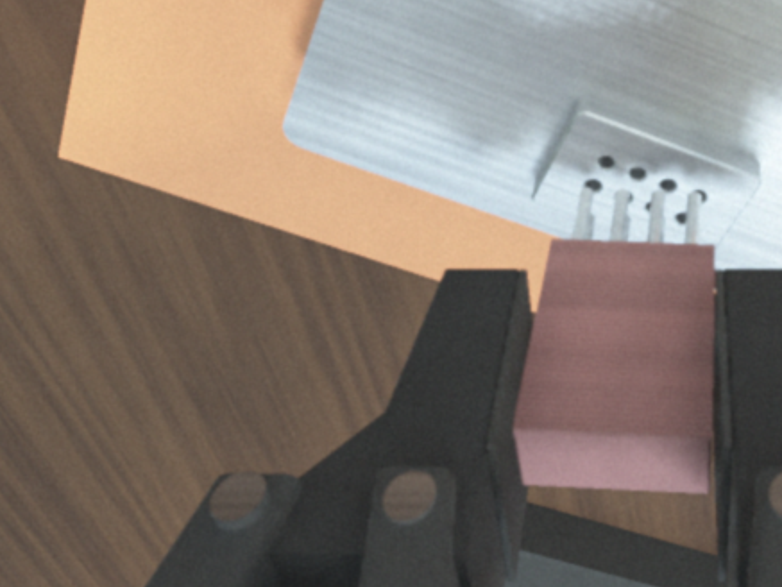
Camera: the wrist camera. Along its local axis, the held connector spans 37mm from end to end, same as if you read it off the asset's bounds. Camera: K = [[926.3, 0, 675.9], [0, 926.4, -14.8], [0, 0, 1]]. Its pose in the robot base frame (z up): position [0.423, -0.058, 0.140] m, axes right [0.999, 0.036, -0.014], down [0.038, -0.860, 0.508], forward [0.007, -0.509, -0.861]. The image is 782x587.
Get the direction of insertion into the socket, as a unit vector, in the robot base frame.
[0.00, 0.00, -1.00]
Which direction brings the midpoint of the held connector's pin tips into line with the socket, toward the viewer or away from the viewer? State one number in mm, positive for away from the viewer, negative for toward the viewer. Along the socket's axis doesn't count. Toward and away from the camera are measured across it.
3.9
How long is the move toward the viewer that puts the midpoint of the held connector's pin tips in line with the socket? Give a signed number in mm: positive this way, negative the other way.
-3.9
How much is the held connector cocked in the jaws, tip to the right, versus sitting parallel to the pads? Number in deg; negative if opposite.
3
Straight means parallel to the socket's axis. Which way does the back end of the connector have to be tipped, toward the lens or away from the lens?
Toward the lens
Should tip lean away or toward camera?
away
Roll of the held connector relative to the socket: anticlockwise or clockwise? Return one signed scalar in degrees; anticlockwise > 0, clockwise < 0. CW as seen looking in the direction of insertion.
26
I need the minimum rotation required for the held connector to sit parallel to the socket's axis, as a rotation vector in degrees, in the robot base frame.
[-3, 2, 0]
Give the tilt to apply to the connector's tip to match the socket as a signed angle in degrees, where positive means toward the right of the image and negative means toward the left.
-2°
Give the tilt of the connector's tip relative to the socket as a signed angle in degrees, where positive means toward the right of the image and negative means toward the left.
+2°
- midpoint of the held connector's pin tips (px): (640, 207)
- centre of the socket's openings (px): (645, 191)
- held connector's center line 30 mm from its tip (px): (620, 402)
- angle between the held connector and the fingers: 5 degrees
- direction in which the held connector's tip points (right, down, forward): [0.05, -0.56, 0.83]
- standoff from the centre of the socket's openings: 7.3 mm
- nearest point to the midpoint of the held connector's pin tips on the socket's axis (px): (643, 227)
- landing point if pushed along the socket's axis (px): (643, 172)
